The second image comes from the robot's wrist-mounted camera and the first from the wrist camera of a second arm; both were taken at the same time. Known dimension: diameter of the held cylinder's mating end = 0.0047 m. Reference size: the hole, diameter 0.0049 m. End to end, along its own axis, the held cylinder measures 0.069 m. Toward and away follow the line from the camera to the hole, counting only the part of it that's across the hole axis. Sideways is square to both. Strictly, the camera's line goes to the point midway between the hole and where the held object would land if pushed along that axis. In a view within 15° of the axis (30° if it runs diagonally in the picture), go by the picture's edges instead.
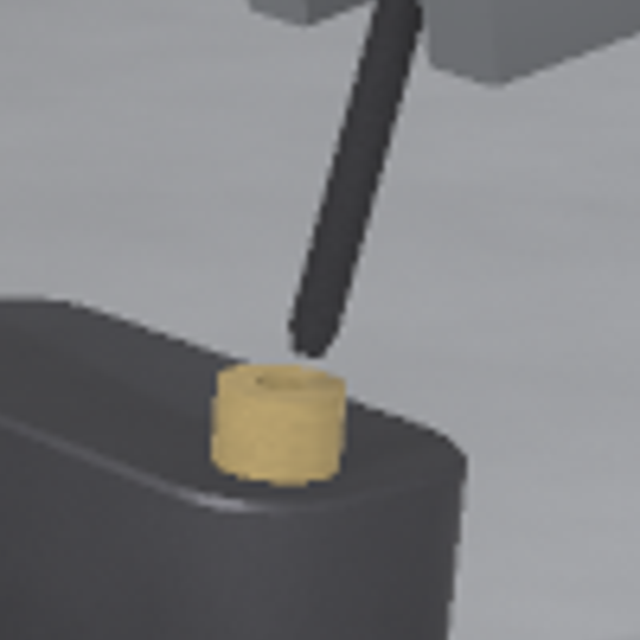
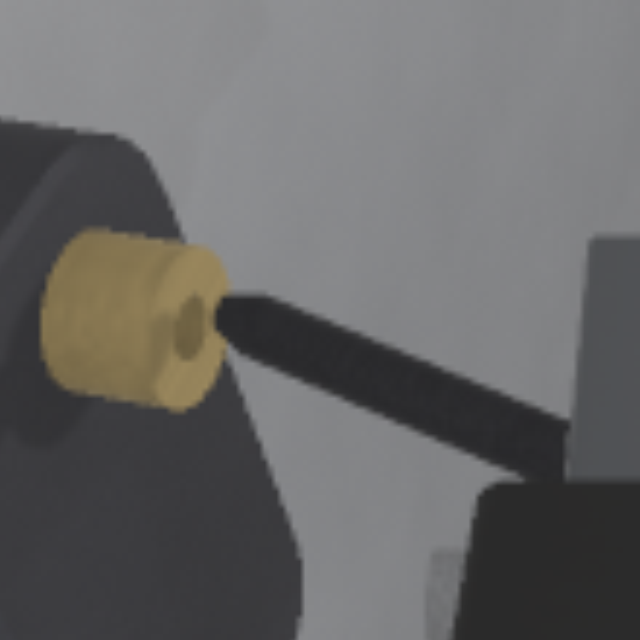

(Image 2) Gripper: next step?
Tilt the held cylinder's tail end 11° toward the top of the picture and 9° further from the camera, pivoting on its tip. Move the held cylinder 2 mm toward the bottom of the picture and 2 mm further from the camera. Then push it straight in.
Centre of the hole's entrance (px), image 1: (281, 382)
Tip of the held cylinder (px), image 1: (306, 354)
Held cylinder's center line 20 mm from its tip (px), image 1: (360, 155)
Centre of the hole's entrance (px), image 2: (191, 328)
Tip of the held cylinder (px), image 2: (226, 313)
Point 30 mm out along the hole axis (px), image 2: (583, 396)
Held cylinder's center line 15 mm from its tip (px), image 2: (398, 386)
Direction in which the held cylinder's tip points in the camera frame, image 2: [-0.87, -0.36, 0.33]
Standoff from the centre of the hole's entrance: 4 mm
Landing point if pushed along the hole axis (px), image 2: (180, 305)
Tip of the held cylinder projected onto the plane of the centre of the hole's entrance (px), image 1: (303, 389)
